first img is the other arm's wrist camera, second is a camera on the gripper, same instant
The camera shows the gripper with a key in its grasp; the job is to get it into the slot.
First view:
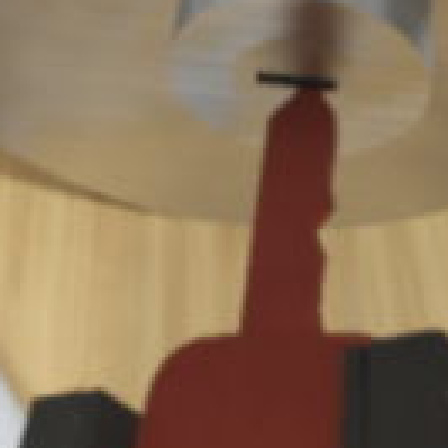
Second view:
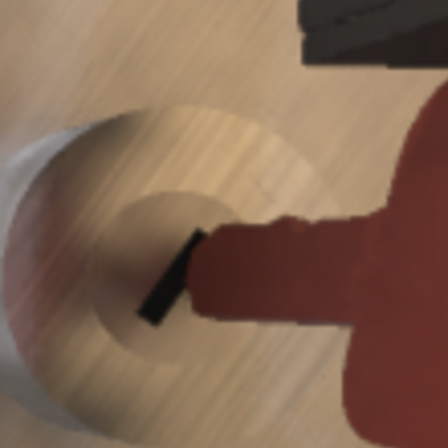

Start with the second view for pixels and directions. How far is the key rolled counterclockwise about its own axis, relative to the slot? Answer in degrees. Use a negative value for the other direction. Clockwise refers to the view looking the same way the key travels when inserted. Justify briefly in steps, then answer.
Across its tip, its midline runs from (196, 282) to (204, 252)
Matched to the slot, that would run from (191, 279) to (209, 254)
So it's rolled about 20° counterclockwise
Answer: +20
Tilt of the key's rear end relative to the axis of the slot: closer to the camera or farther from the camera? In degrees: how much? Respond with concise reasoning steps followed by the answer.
If it were straight, the key would be seen about 25° from end-on
It's seen about 25° from end-on
Its rear end leans 25 - 25 = 0°
Answer: 0°
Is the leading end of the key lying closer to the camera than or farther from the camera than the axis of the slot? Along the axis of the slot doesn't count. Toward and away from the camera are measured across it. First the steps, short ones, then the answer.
The second view: tip at (200, 267), slot at (176, 278)
The first view: tip at (310, 94), slot at (297, 81)
Let g be the gap along the axis, d the offset away from the second view's camera, and s the offset downward in the second view
s ≈ -0.8 mm
In the second view it looks 1.7 mm out along the axis: 0.4 g + 0.91 d + 0.01 s = 1.7
In the first view it looks 1.1 mm out along the axis: 0.81 g + 0.47 d + 0.35 s = 1.1
Solving: g = 0.8 mm, d = 1.5 mm
Answer: farther
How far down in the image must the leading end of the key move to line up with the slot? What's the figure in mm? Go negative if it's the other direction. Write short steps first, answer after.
Tip at (200, 267), slot at (176, 278)
Gap along the axis ≈ 0.8 mm
Pushed straight in, it lands at (195, 267)
Its miss has a component of 10.1 px up in the image
Scale that way ≈ 12.26 px/mm
Offset = 10.1 / 12.26 = 0.8 mm
Answer: +0.8
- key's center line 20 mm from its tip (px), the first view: (291, 274)
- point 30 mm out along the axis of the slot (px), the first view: (262, 370)
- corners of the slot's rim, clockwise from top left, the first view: (256, 70), (338, 80), (336, 92), (256, 83)
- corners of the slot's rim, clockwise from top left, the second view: (196, 226), (219, 242), (156, 329), (134, 313)
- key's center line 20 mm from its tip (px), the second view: (339, 263)
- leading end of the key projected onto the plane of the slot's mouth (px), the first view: (311, 87)
